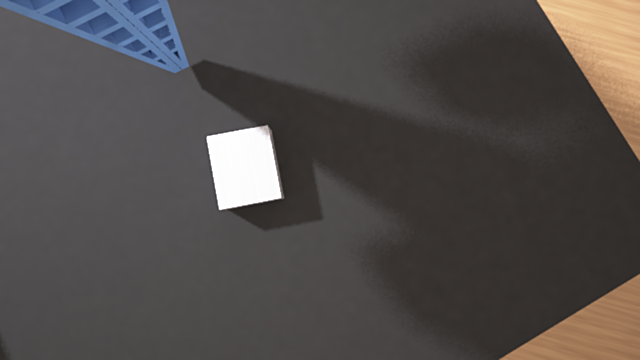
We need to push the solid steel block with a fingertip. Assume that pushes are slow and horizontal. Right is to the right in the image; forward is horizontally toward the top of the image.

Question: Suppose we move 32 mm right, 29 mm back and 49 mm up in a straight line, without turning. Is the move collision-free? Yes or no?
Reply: Yes
